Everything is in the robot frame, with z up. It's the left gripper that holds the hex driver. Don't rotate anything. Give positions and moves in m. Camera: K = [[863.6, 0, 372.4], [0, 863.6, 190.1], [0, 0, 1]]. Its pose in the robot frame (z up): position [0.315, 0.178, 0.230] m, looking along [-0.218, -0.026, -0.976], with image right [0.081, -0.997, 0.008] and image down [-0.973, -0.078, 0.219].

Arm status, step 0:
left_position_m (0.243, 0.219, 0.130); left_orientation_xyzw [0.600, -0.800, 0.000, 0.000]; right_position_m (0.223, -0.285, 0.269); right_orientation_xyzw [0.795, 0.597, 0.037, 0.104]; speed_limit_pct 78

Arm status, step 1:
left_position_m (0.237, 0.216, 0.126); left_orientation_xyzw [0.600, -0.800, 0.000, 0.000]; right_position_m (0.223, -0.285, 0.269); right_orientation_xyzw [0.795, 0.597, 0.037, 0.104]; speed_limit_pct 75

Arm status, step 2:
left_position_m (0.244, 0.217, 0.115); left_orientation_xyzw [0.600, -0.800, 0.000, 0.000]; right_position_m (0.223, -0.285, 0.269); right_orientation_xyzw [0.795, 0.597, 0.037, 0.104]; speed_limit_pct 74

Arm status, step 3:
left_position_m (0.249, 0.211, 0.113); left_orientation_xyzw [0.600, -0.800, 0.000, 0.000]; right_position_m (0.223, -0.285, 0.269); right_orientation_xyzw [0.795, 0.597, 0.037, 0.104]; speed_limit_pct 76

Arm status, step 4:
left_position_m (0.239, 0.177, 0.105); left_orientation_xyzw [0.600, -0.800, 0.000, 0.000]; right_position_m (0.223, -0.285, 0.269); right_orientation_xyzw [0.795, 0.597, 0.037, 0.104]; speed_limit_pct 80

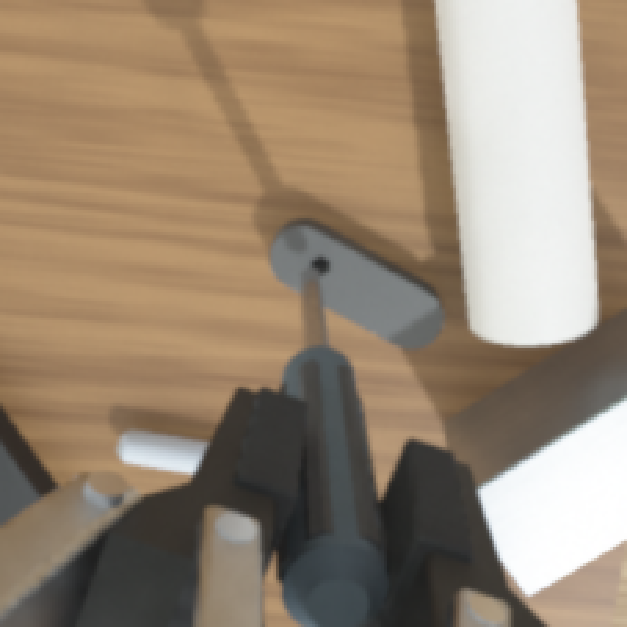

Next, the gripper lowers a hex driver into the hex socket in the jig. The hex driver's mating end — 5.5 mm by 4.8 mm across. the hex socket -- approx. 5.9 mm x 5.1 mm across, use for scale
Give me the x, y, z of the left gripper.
(0.239, 0.177, 0.105)
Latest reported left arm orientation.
[0.600, -0.800, 0.000, 0.000]
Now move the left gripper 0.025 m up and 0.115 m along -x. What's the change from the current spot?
(-0.115, 0.000, 0.025)
